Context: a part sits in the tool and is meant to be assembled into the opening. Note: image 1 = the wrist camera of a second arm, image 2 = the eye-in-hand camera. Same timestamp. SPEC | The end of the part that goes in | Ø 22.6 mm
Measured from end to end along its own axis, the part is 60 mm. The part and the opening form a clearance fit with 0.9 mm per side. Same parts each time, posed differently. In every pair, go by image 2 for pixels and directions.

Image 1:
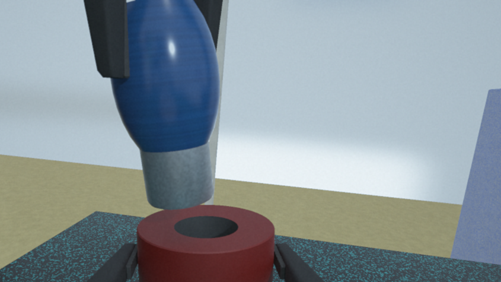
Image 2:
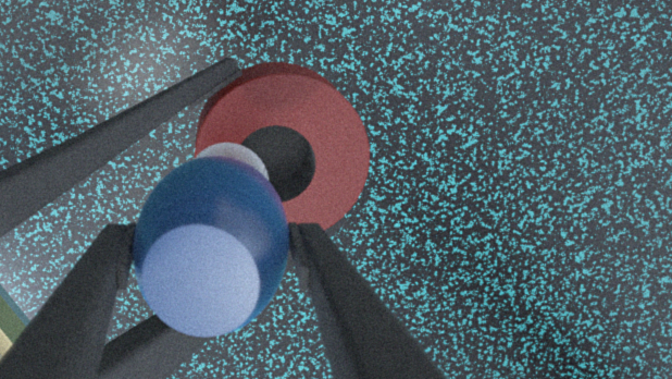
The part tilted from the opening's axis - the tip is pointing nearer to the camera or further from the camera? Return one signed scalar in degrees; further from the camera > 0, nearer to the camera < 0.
3

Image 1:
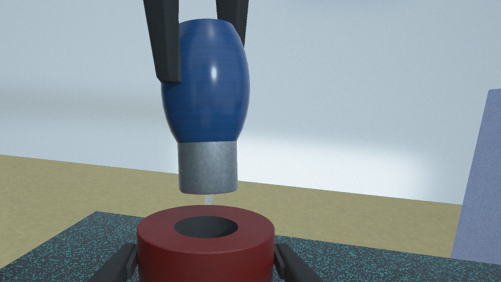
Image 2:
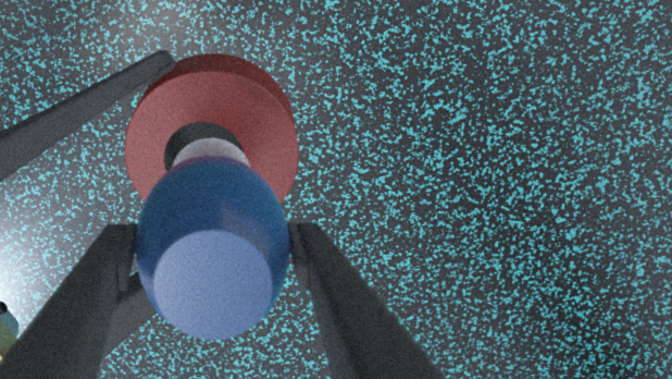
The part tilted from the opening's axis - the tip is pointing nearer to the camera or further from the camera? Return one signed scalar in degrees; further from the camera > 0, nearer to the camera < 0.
6
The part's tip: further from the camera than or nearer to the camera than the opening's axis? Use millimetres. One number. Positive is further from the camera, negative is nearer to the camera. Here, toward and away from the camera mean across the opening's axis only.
-1.5
